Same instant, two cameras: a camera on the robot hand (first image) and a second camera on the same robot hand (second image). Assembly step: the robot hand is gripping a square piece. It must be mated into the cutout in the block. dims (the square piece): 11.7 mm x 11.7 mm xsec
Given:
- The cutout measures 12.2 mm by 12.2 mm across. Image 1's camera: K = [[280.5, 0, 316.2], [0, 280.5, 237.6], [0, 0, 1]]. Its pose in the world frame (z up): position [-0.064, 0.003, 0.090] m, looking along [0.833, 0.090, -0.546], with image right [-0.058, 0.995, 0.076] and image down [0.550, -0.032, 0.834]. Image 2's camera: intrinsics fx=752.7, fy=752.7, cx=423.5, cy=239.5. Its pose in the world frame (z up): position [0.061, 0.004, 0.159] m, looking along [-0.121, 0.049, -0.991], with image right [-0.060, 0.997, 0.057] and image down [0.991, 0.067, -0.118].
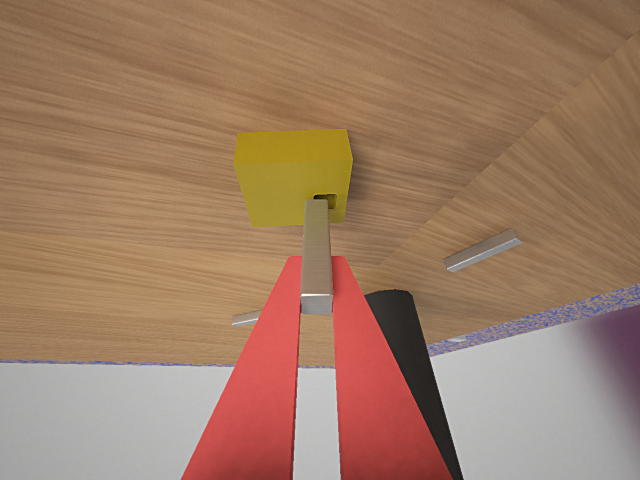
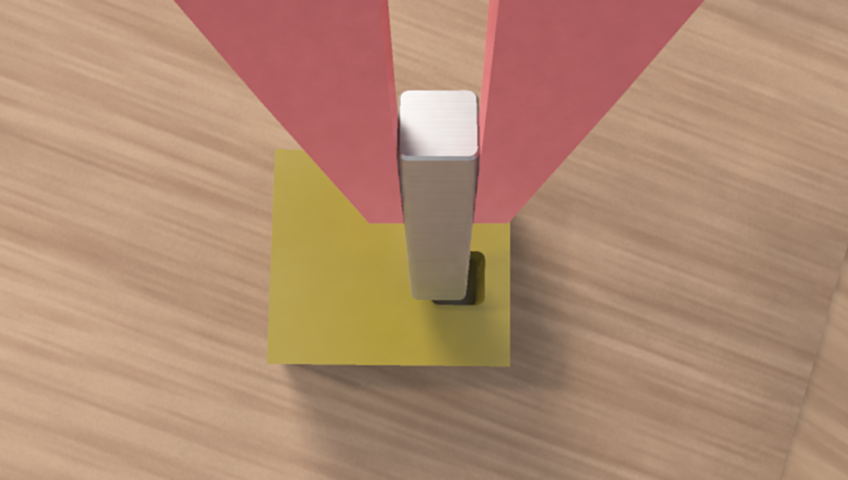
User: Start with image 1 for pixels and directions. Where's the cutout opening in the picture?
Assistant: [324, 202]

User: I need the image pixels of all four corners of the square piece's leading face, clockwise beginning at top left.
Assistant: [305, 199], [327, 199], [326, 217], [306, 217]

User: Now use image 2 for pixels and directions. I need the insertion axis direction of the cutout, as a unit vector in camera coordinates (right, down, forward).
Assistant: [-0.06, 0.12, 0.99]

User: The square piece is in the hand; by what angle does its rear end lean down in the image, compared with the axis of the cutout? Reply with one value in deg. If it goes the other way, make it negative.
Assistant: -16.7

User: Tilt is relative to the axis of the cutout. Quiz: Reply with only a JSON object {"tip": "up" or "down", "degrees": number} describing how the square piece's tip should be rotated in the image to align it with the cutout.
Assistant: {"tip": "up", "degrees": 16.7}

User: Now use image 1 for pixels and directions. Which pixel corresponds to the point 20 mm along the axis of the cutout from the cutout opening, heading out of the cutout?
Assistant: [328, 233]

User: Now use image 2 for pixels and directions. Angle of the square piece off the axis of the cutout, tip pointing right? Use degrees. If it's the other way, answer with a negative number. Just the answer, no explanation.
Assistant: 4.1

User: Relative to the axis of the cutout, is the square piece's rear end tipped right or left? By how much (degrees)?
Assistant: Left, 4.1°

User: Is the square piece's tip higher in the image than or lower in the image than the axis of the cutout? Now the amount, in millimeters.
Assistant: 0 mm

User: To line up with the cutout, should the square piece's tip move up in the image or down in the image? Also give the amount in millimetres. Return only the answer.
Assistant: 0 mm

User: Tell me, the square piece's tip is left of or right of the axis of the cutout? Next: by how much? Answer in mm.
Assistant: Left, 5 mm

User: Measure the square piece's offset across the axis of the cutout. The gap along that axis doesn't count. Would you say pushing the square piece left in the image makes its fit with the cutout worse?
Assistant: Yes

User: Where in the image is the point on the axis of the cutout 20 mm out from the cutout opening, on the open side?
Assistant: [468, 270]

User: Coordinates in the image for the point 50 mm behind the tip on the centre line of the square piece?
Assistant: [438, 160]

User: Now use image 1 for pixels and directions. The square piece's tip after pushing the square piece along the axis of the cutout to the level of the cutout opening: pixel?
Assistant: [316, 202]

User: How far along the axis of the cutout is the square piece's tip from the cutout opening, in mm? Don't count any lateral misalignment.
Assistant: 4 mm

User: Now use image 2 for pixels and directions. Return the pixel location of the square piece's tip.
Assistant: [438, 275]

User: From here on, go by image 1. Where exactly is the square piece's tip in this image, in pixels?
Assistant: [316, 208]

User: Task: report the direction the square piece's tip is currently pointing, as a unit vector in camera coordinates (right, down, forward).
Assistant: [0.00, -0.64, 0.76]

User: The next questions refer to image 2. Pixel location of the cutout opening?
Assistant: [457, 277]

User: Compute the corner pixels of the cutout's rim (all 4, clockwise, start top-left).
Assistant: [430, 250], [485, 251], [485, 305], [430, 304]

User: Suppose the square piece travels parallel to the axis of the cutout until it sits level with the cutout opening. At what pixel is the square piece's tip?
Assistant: [436, 276]

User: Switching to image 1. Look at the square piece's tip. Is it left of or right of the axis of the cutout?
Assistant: Left

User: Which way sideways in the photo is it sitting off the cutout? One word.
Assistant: left
